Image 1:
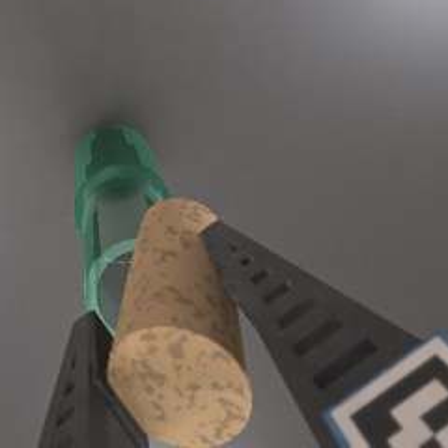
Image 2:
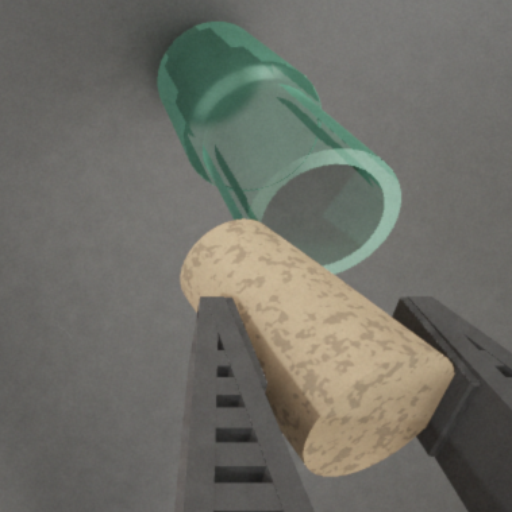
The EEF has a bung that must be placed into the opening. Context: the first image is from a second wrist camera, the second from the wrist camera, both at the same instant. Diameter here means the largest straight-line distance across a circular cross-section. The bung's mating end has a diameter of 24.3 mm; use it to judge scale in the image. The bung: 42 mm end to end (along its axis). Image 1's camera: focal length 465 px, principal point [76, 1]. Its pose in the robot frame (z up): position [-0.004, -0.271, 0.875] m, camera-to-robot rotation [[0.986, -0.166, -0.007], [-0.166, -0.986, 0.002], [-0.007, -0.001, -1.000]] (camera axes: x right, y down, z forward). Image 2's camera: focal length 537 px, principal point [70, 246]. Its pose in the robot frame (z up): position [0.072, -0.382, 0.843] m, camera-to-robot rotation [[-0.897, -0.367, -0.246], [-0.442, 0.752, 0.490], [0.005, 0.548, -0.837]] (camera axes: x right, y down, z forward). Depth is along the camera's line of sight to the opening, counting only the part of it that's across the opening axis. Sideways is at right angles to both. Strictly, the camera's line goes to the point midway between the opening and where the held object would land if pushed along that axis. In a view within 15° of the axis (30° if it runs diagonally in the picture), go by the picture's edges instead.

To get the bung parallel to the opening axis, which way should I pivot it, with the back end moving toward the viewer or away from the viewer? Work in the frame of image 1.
Toward
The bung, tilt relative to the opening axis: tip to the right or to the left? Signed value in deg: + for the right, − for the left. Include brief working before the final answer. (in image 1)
Tip at [181, 235]
30 mm back along its center line: [178, 330]
If it were straight, that would be at [213, 309]
The difference has a component of 39.5 px to the left
At about 4.85 px/mm, that's 39.5 / 4.85 = 8.1 mm
Its back end leans asin(8.1 / 30) = 16° that way, so its tip points to the right
Answer: 16
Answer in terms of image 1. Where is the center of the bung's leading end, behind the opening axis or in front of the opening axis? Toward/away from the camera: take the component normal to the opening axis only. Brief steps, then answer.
Image 1: tip at [181, 235], opening at [141, 294]
Image 2: tip at [227, 265], opening at [321, 218]
Let g be the gap along the axis, d the offset away from image 1's camera, and s the offset to the right in image 1
s ≈ 15.4 mm
In image 1 it looks -11.3 mm out along the axis: 0.54 g + 0.84 d - 0.08 s = -11.3
In image 2 it looks -2.7 mm out along the axis: 0.63 g - 0.37 d - 0.69 s = -2.7
Solving: g = 4.0 mm, d = -14.6 mm
Answer: In front
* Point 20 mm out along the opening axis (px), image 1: [152, 348]
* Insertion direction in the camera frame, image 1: [0.01, 0.00, 1.00]
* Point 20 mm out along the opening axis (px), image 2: [366, 275]
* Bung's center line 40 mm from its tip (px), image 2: [367, 407]
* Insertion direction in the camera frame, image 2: [-0.01, -0.55, 0.84]
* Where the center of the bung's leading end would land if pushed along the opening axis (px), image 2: [223, 254]
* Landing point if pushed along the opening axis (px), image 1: [178, 228]
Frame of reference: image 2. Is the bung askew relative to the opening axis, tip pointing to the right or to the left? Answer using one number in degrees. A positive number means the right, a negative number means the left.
-14
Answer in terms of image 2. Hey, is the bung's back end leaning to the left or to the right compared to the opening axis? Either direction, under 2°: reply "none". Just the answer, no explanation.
Right
